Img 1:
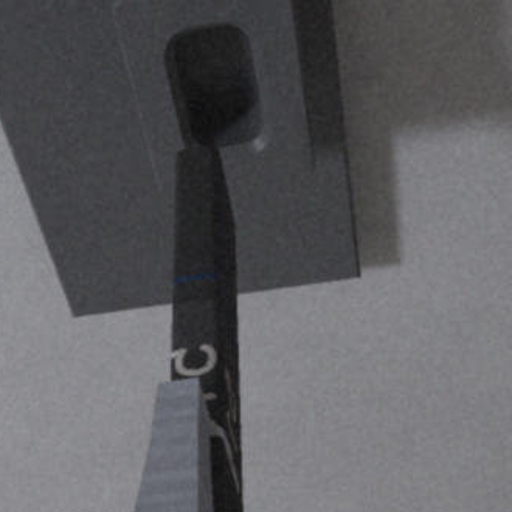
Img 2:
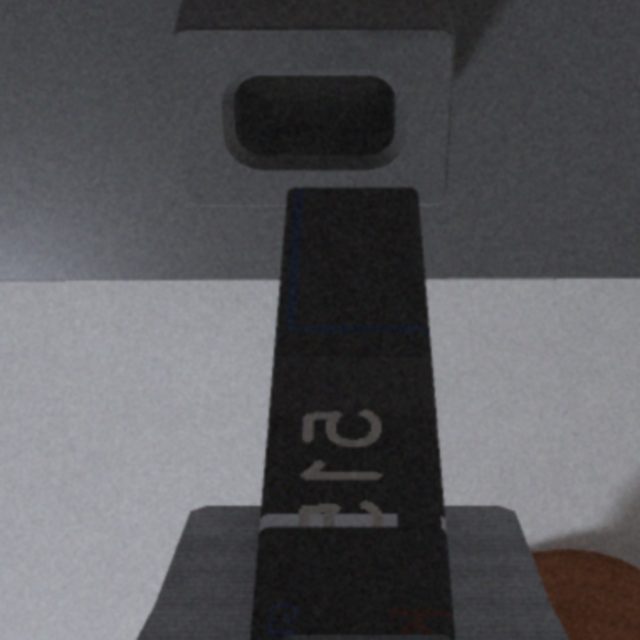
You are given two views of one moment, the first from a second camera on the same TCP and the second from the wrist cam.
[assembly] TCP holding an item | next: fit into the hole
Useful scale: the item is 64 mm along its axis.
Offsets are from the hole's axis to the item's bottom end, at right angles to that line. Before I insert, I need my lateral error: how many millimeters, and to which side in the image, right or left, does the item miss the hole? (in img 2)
4.5 mm, right
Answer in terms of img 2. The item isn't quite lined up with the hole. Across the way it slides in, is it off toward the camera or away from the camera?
away
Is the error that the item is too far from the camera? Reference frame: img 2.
Yes
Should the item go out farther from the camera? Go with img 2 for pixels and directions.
No
